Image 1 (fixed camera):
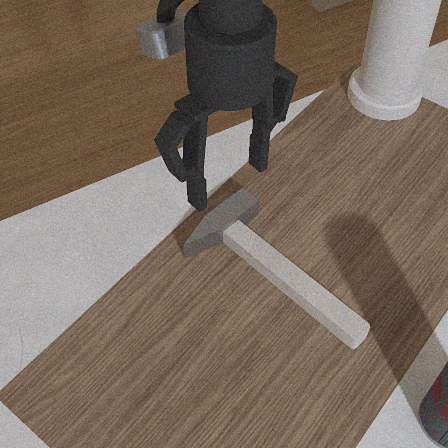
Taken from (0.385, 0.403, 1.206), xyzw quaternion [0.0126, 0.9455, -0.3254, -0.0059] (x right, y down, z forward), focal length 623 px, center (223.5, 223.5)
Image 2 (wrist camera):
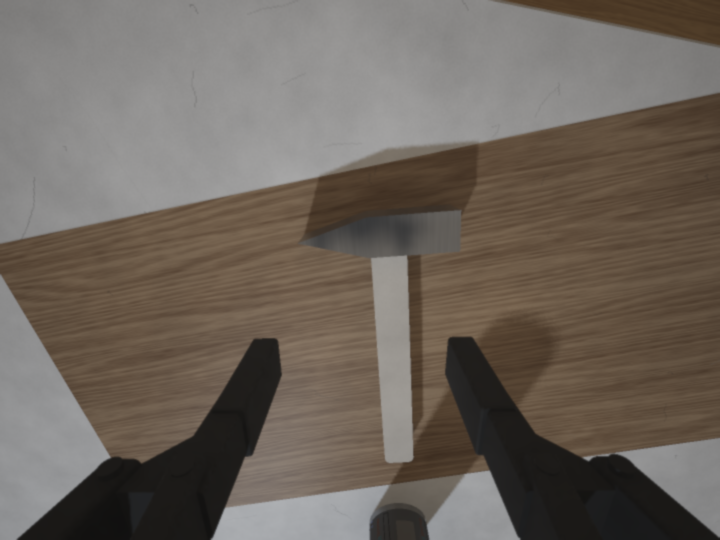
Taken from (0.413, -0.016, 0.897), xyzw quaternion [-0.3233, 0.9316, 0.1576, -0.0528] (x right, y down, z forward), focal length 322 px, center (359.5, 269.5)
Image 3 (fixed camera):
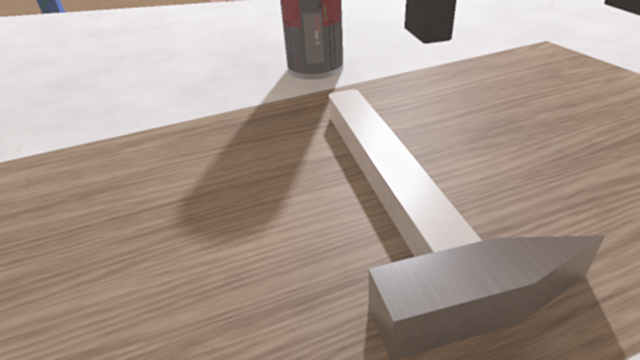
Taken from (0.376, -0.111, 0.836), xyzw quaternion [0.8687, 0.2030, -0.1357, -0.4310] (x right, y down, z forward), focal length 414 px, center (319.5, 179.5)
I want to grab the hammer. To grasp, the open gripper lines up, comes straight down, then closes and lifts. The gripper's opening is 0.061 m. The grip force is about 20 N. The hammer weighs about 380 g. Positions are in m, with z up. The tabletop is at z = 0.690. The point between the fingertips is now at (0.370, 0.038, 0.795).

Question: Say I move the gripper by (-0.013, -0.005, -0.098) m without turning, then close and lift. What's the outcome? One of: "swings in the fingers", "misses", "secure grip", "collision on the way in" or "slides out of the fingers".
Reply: secure grip

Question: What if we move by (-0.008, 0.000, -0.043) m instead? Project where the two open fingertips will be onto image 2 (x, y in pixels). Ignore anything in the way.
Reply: (313, 315) and (435, 314)

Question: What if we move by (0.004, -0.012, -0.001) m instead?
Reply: (290, 329) and (460, 327)

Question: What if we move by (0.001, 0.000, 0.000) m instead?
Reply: (278, 356) and (443, 354)

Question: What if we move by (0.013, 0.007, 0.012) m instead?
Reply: (228, 373) and (413, 371)
